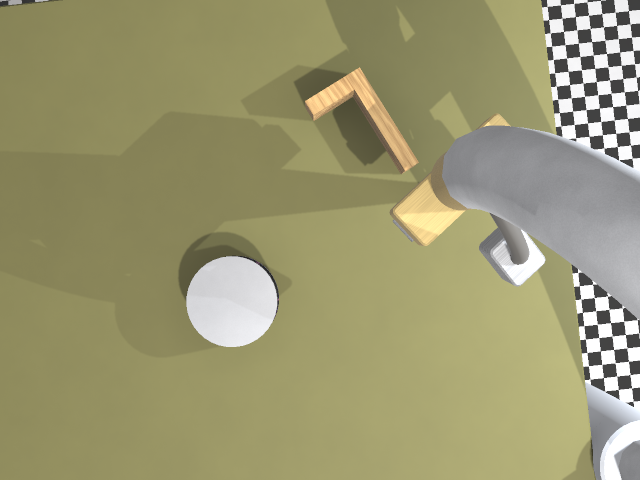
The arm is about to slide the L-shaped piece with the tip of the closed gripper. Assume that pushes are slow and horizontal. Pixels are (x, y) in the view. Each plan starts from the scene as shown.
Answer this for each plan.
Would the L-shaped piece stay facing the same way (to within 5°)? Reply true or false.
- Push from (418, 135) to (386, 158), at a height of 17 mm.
false
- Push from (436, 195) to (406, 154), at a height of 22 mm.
true
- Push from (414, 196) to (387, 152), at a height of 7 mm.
true
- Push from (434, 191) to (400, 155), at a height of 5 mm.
true
